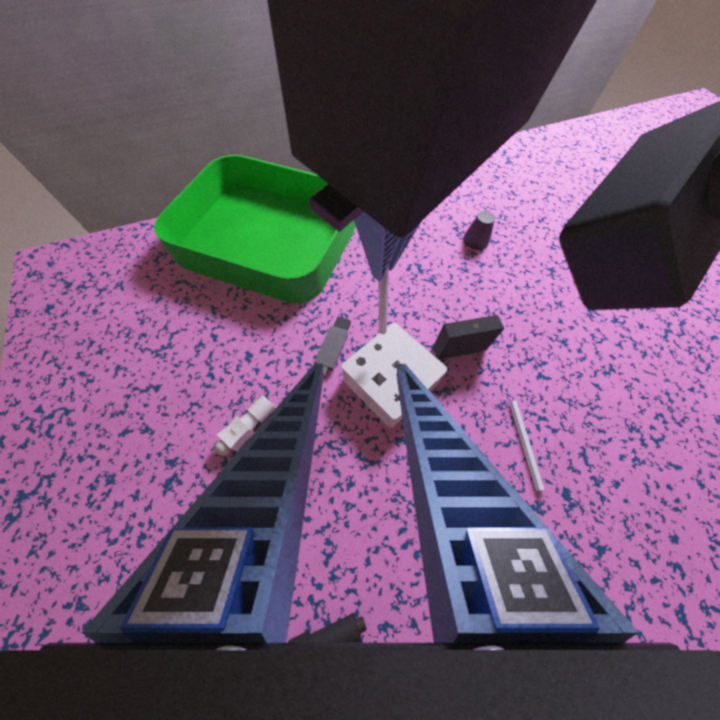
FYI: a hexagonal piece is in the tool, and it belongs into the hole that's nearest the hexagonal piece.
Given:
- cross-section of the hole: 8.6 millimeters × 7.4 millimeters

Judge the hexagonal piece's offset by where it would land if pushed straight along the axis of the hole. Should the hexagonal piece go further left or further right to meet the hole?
left

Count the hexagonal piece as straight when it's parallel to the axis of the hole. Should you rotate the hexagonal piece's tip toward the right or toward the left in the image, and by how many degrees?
Toward the left, 5°

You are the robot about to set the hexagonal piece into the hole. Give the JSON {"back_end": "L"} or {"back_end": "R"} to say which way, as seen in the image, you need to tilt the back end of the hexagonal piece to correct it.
{"back_end": "R"}

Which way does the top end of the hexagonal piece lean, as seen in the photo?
Left

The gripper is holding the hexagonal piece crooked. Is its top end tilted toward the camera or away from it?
away
